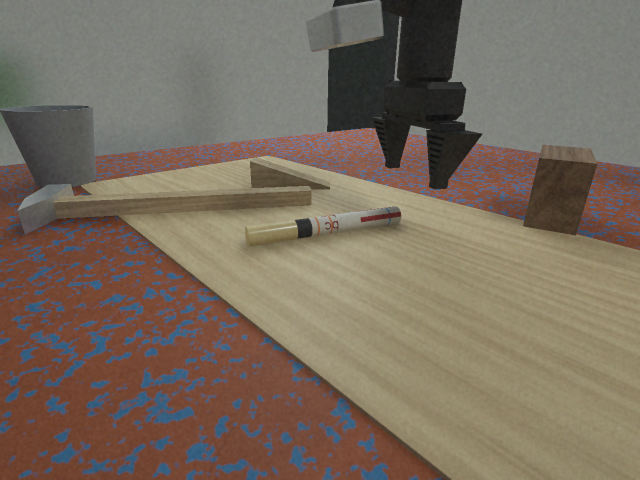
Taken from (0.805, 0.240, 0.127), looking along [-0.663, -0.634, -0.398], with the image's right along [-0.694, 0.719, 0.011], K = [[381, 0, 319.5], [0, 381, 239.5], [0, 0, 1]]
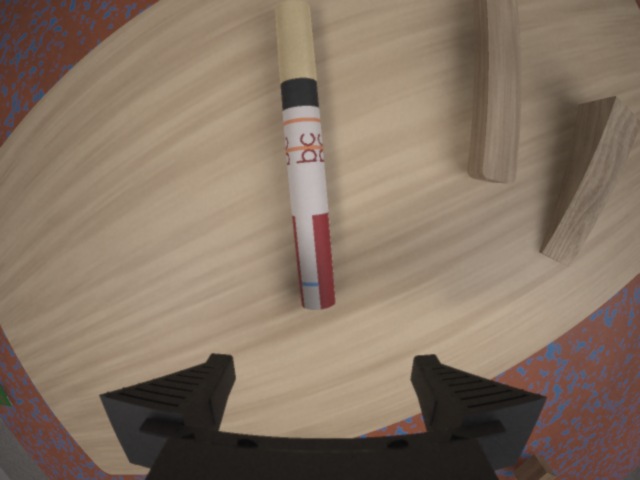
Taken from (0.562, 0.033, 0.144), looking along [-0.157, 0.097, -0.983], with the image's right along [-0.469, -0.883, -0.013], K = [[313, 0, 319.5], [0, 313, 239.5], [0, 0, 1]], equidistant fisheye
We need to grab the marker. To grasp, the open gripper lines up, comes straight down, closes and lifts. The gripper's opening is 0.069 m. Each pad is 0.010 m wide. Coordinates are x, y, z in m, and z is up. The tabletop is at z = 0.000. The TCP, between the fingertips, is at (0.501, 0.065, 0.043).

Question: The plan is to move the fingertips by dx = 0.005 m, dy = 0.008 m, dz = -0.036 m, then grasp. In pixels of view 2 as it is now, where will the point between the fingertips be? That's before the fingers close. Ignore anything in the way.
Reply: (304, 328)

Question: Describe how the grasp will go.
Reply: The fingers miss it, and close on air.

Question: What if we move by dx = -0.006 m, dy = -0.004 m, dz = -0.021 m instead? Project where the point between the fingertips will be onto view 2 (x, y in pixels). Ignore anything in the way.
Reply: (336, 351)

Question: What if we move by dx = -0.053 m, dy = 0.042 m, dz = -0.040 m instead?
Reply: (303, 422)

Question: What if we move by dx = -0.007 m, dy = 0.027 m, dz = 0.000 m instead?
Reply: (273, 406)
